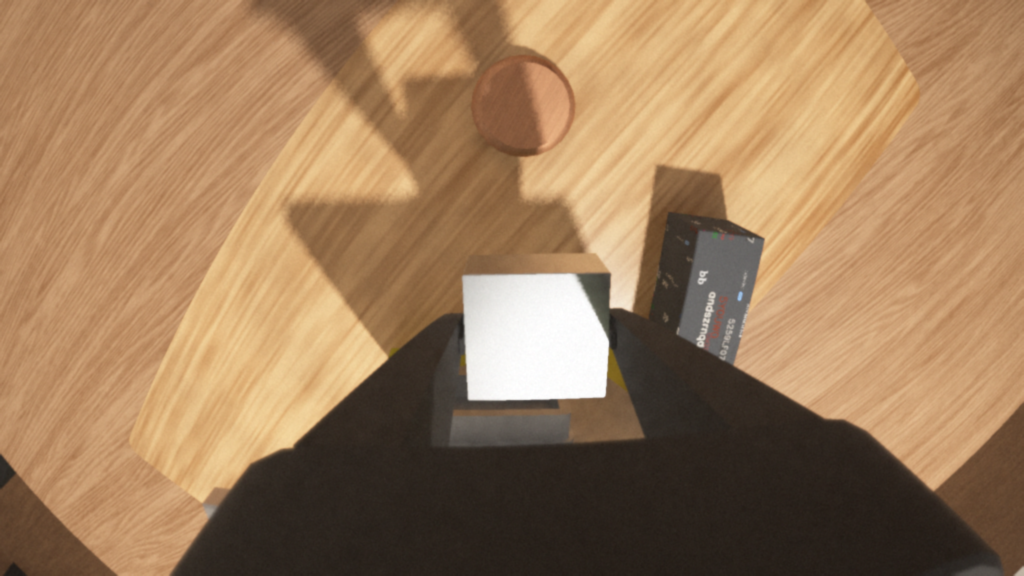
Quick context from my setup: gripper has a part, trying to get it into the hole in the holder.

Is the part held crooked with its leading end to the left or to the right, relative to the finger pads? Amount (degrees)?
Left, 0.9°

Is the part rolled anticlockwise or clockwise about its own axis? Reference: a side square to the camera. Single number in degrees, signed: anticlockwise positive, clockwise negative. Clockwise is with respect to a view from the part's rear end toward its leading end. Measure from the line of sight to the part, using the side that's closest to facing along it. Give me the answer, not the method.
3.2

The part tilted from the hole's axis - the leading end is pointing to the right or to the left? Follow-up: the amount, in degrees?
Right, 2.1°

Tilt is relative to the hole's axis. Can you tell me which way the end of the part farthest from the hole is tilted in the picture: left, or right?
Left

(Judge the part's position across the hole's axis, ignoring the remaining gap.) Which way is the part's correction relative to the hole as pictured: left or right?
Left

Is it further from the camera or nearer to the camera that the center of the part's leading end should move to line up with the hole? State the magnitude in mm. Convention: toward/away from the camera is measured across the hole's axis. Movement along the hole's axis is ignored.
Further, 20 mm

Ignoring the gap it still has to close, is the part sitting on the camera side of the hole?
Yes

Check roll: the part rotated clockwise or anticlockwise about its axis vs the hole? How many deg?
Clockwise, 2.3°
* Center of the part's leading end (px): [535, 381]
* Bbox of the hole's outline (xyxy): [438, 374, 559, 409]
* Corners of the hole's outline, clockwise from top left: [443, 374], [551, 374], [559, 408], [438, 409]
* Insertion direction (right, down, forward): [-0.02, 0.94, 0.33]
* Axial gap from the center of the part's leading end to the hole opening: 17 mm
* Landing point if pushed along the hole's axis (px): [533, 418]
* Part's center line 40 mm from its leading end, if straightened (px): [539, 278]
